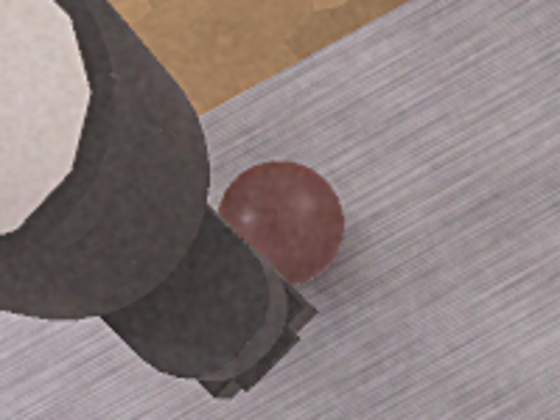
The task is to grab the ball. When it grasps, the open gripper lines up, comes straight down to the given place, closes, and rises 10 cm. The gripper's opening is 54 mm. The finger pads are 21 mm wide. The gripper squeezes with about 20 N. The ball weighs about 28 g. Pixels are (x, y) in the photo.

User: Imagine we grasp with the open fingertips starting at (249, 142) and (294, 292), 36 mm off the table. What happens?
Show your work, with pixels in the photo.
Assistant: Way in: clear.
The fingers overlap it by 8 mm from their tips.
They meet a corner or a slope.
That's too steep for friction to hold.
Answer: It slips out of the fingers as they lift.
